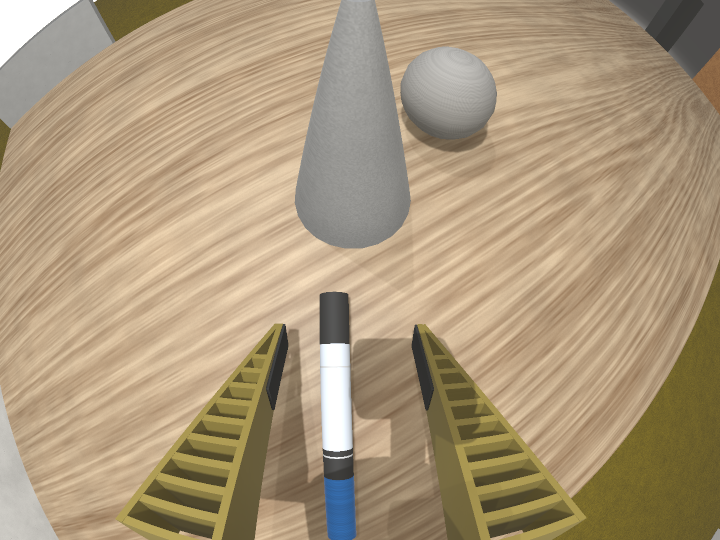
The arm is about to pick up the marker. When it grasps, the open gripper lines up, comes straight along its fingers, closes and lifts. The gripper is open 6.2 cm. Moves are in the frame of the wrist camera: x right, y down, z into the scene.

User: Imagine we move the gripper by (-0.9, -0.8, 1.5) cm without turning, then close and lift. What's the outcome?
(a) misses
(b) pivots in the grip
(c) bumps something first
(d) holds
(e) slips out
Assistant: d

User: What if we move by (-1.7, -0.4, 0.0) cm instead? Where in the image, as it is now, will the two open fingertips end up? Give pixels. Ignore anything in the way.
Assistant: (254, 326) and (378, 328)

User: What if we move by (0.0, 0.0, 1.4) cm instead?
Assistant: (293, 329) and (408, 330)

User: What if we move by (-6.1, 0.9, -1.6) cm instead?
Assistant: (165, 350) and (282, 360)

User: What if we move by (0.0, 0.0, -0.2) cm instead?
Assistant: (286, 335) and (413, 336)

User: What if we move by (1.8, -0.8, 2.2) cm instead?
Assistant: (328, 313) and (438, 312)
